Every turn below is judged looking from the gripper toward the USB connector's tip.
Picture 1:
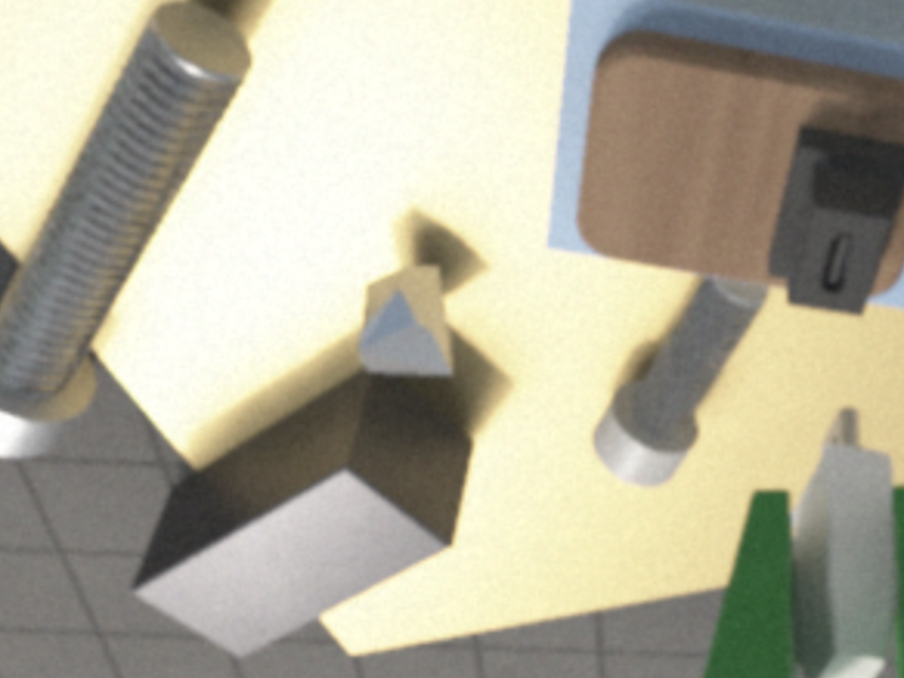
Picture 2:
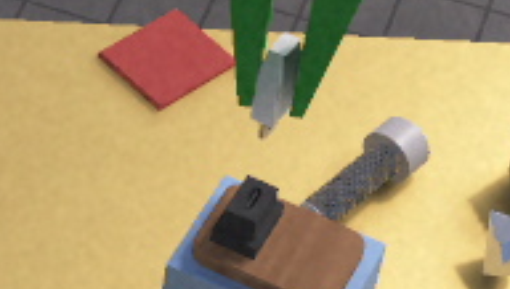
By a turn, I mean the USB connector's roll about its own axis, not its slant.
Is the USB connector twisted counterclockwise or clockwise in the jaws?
clockwise
